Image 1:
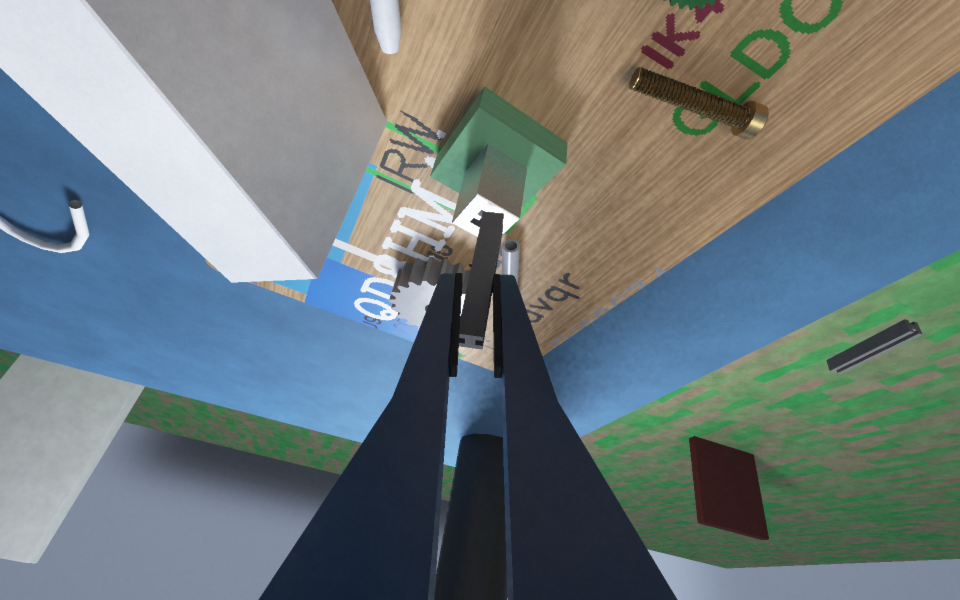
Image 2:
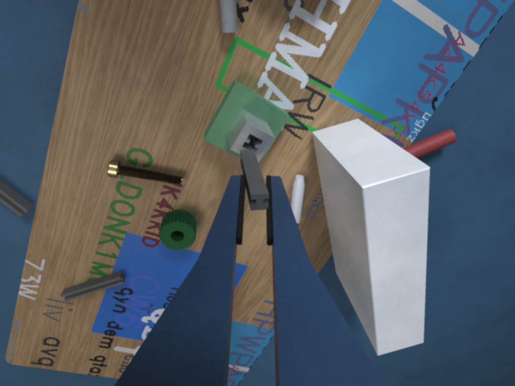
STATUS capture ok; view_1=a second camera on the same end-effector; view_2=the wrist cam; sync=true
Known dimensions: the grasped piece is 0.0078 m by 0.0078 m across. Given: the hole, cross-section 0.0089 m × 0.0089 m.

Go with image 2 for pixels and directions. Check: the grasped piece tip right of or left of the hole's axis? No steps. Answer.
Left

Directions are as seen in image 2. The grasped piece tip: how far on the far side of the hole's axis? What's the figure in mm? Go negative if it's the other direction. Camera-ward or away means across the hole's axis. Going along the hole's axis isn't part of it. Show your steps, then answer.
Image 2: tip at [247, 155], hole at [252, 143]
Image 1: tip at [493, 219], hole at [484, 221]
Let g be the gap along the axis, d the offset away from image 2's camera, and s the offset to the right in image 2
s ≈ -5.1 mm
In image 2 it looks 5.6 mm out along the axis: 0.36 g + 0.93 d + 0.04 s = 5.6
In image 1 it looks -1.1 mm out along the axis: 0.72 g - 0.64 d + 0.28 s = -1.1
Solving: g = 4.5 mm, d = 4.5 mm
=> 4.5

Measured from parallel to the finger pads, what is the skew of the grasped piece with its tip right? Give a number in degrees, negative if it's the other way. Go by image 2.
-8

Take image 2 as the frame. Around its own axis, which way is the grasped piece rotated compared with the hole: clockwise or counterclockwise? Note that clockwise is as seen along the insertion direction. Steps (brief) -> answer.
Across its tip, its midline runs from [240, 156] to [253, 155]
Matched to the hole, that would run from [241, 152] to [252, 159]
So it's rolled about 32° counterclockwise
=> Counterclockwise

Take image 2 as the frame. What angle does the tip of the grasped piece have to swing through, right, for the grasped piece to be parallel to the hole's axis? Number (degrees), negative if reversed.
0
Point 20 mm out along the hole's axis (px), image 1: [476, 260]
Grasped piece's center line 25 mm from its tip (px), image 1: [483, 271]
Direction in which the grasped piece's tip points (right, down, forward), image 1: [0.15, -0.81, 0.57]
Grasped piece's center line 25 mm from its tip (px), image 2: [252, 174]
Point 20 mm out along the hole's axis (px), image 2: [257, 156]
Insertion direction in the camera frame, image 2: [-0.13, -0.48, 0.87]
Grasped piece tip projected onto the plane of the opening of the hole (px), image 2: [246, 153]
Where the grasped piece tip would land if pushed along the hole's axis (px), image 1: [494, 211]
